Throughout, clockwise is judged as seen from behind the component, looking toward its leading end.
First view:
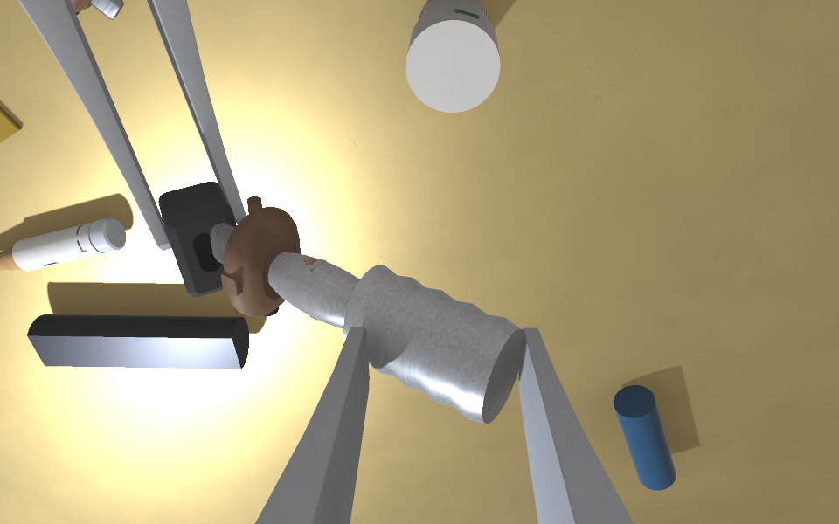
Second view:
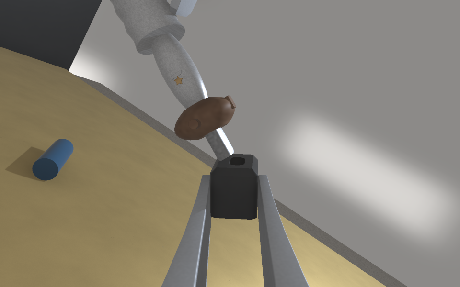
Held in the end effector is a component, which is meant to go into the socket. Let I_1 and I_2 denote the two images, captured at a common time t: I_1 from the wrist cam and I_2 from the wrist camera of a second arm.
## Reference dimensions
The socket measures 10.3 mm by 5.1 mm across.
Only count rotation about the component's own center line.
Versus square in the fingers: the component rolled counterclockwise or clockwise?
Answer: Clockwise
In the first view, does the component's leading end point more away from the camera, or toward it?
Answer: Away
